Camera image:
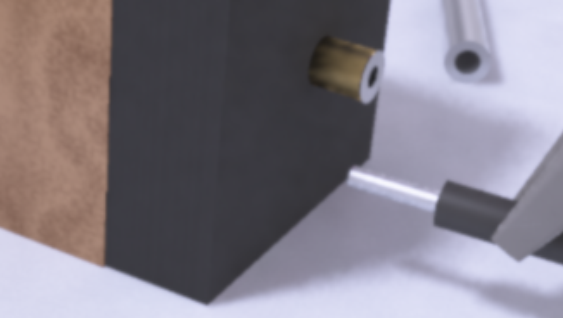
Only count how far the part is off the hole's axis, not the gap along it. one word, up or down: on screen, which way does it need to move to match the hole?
up
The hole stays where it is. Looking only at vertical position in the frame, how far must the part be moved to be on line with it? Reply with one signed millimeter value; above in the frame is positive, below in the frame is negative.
+19 mm
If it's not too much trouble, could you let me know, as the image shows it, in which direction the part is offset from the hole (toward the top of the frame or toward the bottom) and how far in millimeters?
Toward the bottom of the frame, 19 mm
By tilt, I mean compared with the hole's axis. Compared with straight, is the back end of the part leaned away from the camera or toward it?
Away from the camera
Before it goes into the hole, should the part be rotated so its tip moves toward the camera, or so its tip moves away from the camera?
It should be rotated so its tip moves away from the camera.
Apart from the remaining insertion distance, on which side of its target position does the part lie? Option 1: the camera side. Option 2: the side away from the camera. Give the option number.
1
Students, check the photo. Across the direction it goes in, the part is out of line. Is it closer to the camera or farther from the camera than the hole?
Closer
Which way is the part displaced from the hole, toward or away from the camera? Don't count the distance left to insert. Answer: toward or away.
toward
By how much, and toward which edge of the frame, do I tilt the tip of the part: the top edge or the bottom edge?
1.7° toward the top edge
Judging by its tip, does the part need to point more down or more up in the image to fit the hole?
up
